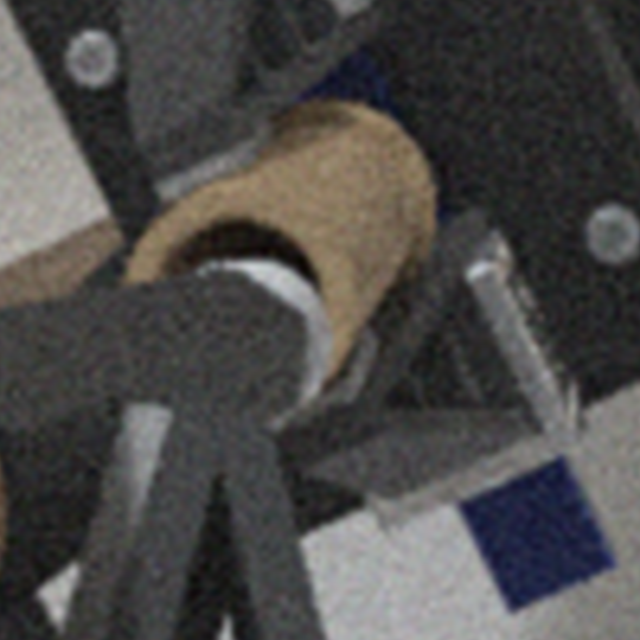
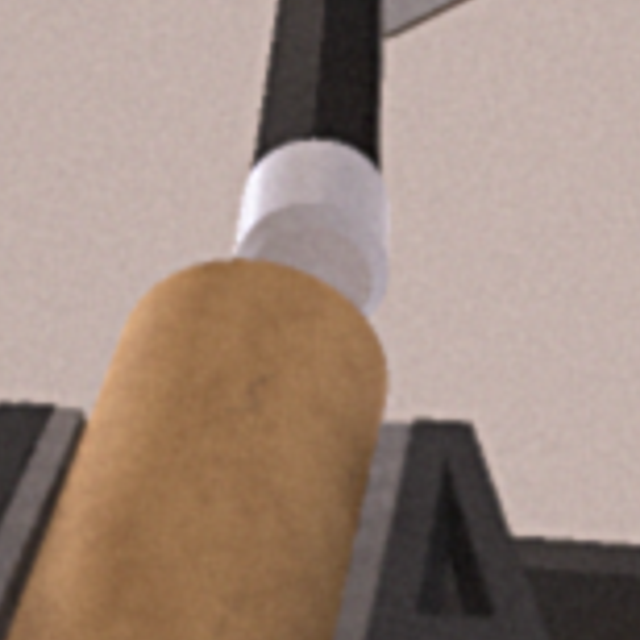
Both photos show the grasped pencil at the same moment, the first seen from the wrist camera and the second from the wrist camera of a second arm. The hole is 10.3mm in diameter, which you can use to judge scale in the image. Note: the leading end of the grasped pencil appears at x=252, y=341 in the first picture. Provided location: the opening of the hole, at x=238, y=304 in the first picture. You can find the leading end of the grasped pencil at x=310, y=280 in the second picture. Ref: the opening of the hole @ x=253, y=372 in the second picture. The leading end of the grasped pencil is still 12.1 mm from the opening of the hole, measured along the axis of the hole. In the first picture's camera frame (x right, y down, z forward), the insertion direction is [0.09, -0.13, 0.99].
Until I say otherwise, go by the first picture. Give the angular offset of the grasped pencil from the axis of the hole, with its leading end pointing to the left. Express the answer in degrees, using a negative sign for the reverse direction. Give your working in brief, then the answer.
Leading end at x=252, y=341
50 mm back along its center line: x=107, y=403
If it were straight, that would be at x=80, y=549
The difference has a component of 27.8 px to the right
At about 24.99 px/mm, that's 27.8 / 24.99 = 1.1 mm
Its rear end leans asin(1.1 / 50) = 1° that way, so its leading end points to the left
Final answer: 1
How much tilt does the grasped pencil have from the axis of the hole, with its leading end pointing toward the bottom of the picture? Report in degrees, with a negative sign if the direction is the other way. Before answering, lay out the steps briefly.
Leading end at x=252, y=341
50 mm back along its center line: x=107, y=403
If it were straight, that would be at x=80, y=549
The difference has a component of 144.5 px toward the top of the picture
At about 24.83 px/mm, that's 144.5 / 24.83 = 5.8 mm
Its rear end leans asin(5.8 / 50) = 7° that way, so its leading end points toward the bottom of the picture
Final answer: 7
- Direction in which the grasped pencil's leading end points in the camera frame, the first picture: [0.07, -0.02, 1.00]
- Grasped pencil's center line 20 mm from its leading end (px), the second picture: x=322, y=138
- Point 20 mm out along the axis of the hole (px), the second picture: x=303, y=181
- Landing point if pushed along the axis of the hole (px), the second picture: x=281, y=404
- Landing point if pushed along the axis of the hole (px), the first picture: x=279, y=309
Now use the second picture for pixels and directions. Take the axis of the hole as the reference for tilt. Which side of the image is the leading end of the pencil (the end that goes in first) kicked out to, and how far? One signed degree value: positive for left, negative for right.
-4°
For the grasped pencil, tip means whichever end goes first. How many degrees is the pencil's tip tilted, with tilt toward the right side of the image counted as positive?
4°
